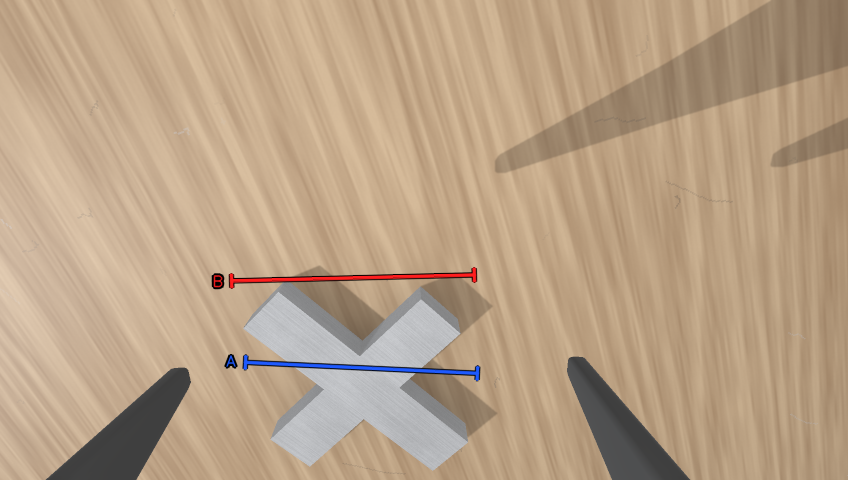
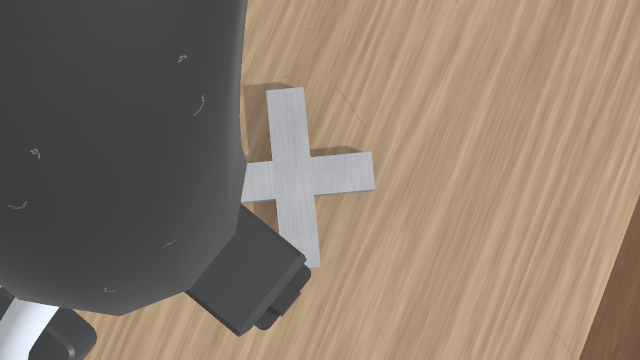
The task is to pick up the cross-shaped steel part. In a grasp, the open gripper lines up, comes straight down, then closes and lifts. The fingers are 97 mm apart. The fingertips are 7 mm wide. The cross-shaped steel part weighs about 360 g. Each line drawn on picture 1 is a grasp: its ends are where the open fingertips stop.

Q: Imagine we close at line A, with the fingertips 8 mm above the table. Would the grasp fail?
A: No
